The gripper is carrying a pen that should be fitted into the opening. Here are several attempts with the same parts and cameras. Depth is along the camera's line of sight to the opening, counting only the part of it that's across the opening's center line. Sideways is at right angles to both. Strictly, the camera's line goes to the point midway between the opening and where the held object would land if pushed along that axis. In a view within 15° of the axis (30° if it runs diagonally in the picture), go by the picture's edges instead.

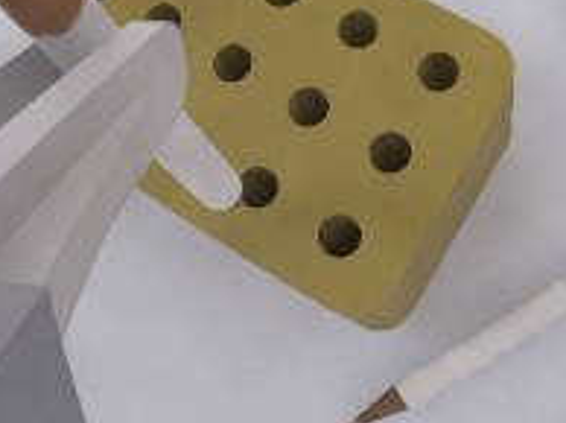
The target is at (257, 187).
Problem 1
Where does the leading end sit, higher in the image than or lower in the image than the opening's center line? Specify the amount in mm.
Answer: lower, 7.0 mm

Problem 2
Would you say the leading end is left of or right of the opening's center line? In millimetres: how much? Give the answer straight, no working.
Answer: left, 0.9 mm
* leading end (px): (238, 206)
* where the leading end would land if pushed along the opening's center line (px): (251, 217)

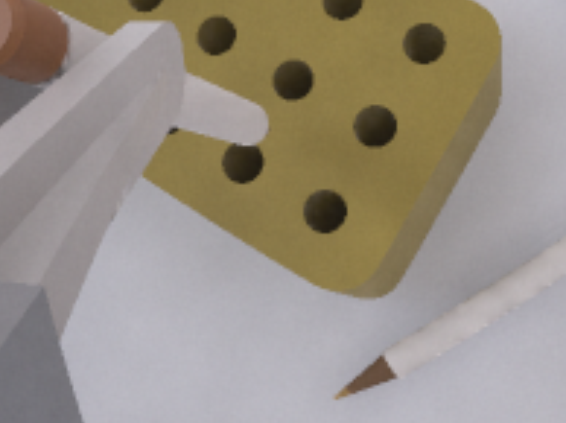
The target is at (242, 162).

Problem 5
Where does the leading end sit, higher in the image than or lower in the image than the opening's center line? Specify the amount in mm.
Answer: higher, 5.3 mm

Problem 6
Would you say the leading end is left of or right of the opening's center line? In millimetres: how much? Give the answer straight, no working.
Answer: right, 7.9 mm
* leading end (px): (268, 131)
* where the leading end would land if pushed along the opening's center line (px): (278, 139)

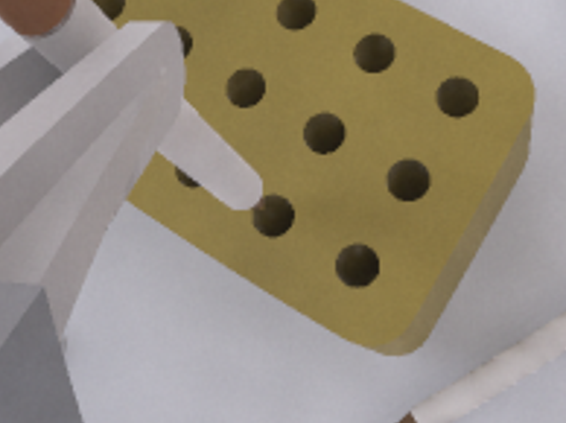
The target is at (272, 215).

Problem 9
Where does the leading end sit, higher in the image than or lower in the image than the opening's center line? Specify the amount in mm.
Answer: 0.0 mm

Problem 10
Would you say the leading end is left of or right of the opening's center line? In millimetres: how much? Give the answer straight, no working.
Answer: 0.0 mm
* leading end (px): (262, 207)
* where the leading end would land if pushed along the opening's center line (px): (272, 215)

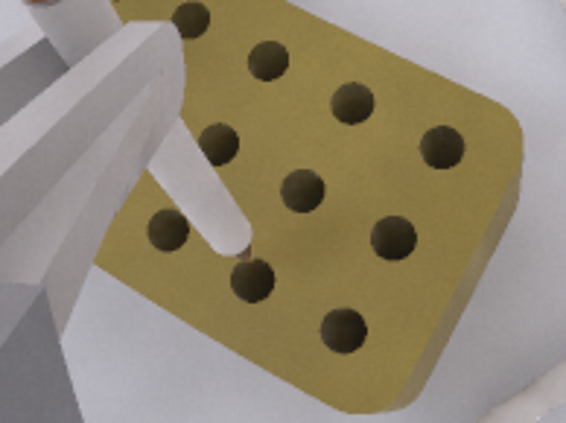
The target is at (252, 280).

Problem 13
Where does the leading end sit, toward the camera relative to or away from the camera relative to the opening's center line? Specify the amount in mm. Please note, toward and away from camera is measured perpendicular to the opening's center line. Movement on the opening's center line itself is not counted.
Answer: away, 1.7 mm

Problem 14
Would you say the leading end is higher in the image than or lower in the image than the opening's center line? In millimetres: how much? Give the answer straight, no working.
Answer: higher, 3.4 mm
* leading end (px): (250, 260)
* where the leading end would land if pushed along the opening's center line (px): (253, 262)

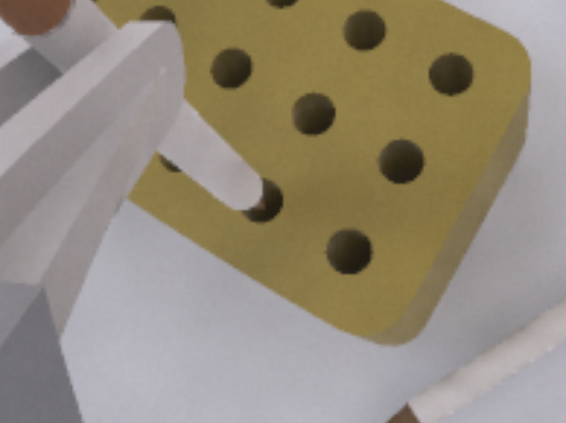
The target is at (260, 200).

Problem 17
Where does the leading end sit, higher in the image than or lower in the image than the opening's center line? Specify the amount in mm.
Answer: lower, 1.4 mm

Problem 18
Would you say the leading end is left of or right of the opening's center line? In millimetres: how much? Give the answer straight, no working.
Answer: right, 0.5 mm
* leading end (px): (262, 207)
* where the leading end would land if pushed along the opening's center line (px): (263, 207)

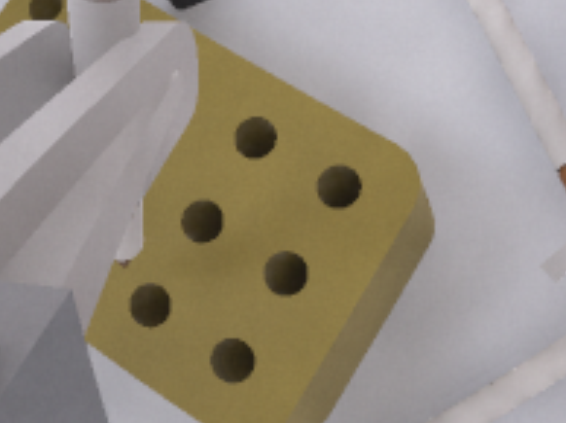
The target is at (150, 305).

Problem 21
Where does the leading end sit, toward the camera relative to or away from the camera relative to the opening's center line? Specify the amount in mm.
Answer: away, 4.2 mm

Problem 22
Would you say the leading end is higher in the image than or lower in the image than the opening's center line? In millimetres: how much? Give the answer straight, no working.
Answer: higher, 5.9 mm
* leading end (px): (124, 266)
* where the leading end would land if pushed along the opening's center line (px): (141, 273)

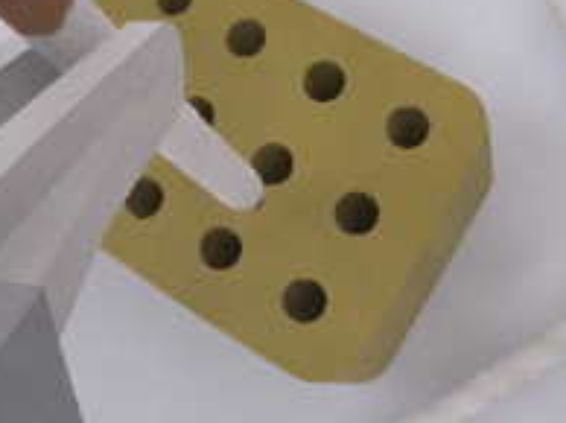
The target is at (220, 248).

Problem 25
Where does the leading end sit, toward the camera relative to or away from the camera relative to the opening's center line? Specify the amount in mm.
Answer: toward, 5.3 mm

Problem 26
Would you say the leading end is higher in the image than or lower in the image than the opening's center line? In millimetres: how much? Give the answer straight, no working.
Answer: higher, 12.5 mm
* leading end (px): (262, 207)
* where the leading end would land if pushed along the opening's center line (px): (269, 212)
